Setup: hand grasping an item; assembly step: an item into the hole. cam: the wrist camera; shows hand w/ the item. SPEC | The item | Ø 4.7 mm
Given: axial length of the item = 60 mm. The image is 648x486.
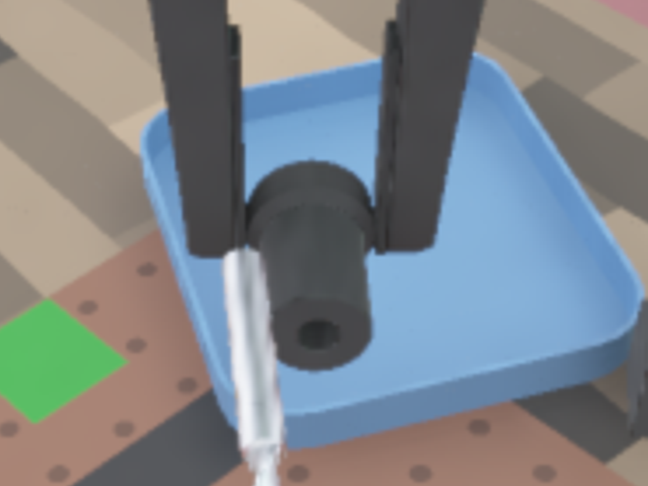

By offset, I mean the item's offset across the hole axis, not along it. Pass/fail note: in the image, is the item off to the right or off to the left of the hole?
Off to the left
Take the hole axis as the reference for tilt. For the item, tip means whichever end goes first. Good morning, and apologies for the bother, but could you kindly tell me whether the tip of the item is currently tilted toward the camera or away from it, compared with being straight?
Toward
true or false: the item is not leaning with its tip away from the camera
true
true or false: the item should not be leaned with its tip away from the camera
false
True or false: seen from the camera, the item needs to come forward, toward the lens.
False
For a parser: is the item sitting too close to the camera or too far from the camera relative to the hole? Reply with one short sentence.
It is too close to the camera.
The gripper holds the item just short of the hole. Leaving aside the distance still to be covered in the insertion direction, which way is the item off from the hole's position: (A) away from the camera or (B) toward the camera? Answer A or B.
B
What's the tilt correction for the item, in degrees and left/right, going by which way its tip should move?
3° right
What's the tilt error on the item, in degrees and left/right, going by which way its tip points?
3° left
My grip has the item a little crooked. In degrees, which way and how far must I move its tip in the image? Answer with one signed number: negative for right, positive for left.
-3°
